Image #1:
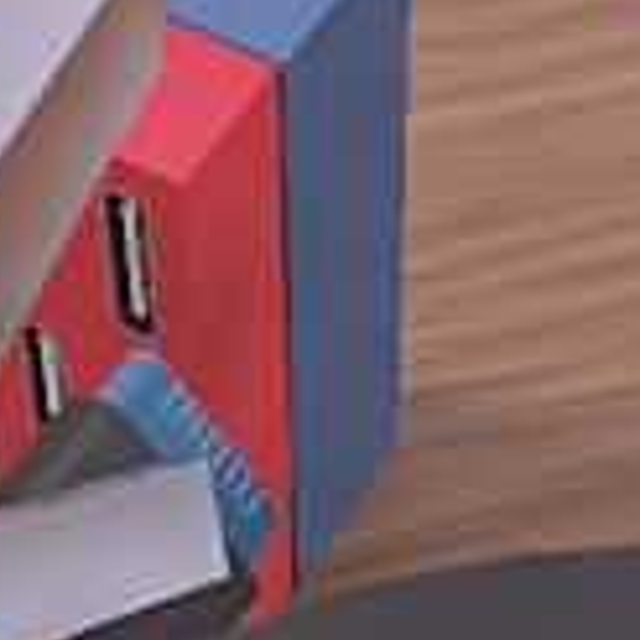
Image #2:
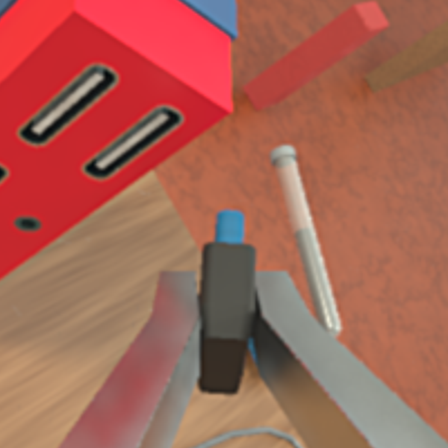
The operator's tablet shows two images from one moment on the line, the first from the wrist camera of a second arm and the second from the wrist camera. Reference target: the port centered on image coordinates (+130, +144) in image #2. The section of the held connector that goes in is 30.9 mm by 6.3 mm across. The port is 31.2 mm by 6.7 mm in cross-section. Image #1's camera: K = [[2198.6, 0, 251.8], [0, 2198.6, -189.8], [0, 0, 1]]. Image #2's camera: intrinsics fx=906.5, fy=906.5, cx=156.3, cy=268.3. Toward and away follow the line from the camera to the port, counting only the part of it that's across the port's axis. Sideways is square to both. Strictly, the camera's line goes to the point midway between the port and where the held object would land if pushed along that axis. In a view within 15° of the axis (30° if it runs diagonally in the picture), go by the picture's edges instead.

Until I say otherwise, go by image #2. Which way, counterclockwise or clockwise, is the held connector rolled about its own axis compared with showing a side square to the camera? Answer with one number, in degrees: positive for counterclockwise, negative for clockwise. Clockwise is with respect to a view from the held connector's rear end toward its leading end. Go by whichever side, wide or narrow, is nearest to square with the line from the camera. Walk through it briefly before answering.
Across its leading end, its midline runs from (213, 247) to (239, 249)
Square to the camera, that would run from (213, 248) to (239, 249)
So it's rolled about 2° clockwise
Answer: -2

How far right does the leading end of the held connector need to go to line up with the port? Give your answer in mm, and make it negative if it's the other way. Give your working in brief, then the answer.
Leading end at (226, 248), port at (130, 144)
Gap along the axis ≈ 20.3 mm
Pushed straight in, it lands at (224, 181)
Its miss has a component of 94.0 px right
Scale that way ≈ 4.07 px/mm
Offset = 94.0 / 4.07 = 23.1 mm
Answer: -23.1

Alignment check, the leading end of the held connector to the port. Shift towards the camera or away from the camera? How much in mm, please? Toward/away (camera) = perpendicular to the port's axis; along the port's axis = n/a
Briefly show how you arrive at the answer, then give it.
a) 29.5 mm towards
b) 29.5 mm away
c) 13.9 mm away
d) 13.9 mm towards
Image #2: leading end at (226, 248), port at (130, 144)
Image #1: leading end at (209, 435), port at (130, 266)
Let g be the gap along the axis, d the offset away from image #2's camera, and s the offset to the right in image #2
s ≈ 23.1 mm
In image #2 it looks 23.5 mm out along the axis: 0.76 g + 0.65 d - 0.05 s = 23.5
In image #1 it looks 21.7 mm across the axis (right is positive): 0.93 d + 0.38 s = 21.7
Solving: g = 20.6 mm, d = 13.9 mm
Answer: d

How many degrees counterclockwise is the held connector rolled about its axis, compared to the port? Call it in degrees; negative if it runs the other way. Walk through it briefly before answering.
Across its leading end, its midline runs from (213, 247) to (239, 249)
Matched to the port, that would run from (217, 242) to (235, 254)
So it's rolled about 41° counterclockwise
Answer: 41

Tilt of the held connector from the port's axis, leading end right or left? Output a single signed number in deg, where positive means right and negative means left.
3

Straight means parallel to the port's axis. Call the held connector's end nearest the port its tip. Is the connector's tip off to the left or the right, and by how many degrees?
The right, 3°

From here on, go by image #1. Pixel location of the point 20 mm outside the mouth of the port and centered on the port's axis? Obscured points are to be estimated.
(48, 369)

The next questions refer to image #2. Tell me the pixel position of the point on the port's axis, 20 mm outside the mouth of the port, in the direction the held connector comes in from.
(127, 211)

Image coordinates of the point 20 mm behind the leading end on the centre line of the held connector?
(223, 320)

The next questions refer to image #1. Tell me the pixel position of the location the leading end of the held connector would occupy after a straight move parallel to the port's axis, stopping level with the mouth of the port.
(289, 323)

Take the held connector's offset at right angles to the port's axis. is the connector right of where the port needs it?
yes

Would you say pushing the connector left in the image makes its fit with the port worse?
No
